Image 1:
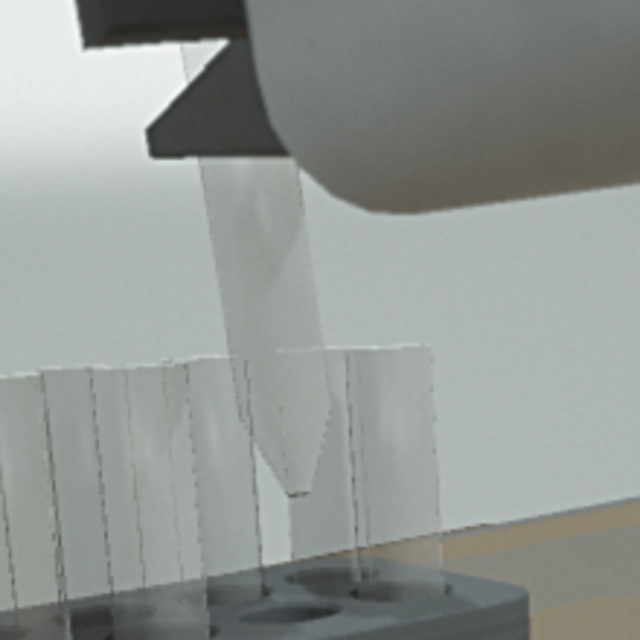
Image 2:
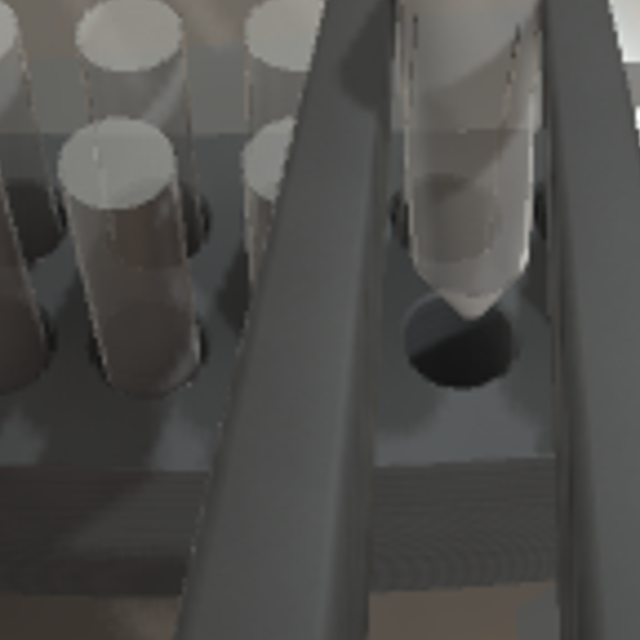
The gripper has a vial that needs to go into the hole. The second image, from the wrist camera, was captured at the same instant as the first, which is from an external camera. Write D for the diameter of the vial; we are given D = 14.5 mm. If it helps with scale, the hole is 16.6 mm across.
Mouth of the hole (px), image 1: x=287, y=612
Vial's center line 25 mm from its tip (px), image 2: x=469, y=188
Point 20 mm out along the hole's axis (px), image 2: x=471, y=258
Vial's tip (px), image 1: x=298, y=494
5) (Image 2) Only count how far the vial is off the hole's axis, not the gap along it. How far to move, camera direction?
8 mm away from the camera.
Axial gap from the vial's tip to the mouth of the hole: 20 mm
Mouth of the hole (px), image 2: x=460, y=337
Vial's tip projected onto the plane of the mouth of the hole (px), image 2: x=458, y=384
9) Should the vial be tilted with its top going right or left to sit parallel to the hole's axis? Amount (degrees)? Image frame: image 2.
5° right
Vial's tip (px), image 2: x=470, y=307
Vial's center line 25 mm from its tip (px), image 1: x=274, y=333
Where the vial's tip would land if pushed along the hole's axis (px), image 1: x=307, y=620
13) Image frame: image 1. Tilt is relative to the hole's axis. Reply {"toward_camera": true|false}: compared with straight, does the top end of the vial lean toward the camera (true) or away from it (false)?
{"toward_camera": true}
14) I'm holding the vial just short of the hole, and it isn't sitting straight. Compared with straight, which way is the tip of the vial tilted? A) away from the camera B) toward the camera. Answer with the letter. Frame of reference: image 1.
A
